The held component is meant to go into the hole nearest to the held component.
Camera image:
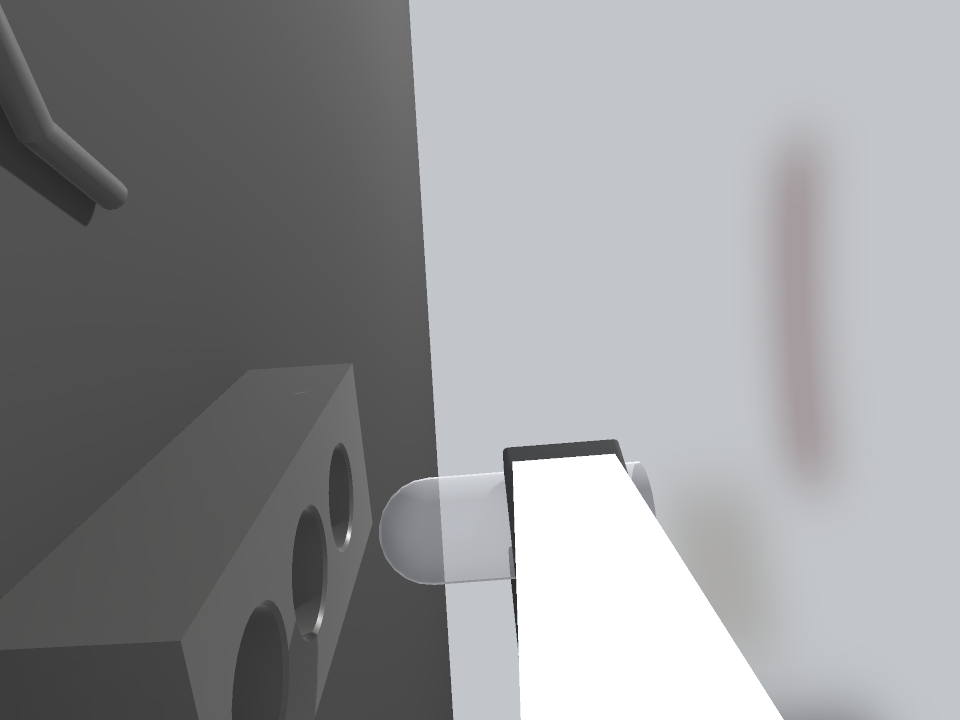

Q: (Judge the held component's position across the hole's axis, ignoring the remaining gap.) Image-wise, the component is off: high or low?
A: High
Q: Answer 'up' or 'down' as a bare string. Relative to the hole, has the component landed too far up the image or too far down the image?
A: up
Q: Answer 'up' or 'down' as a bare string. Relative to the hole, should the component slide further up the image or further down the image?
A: down
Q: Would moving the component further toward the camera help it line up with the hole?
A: Yes
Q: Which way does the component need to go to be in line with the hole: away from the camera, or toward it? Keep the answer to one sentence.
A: It needs to go toward the camera.
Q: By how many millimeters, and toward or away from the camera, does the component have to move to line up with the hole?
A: 4 mm toward the camera.
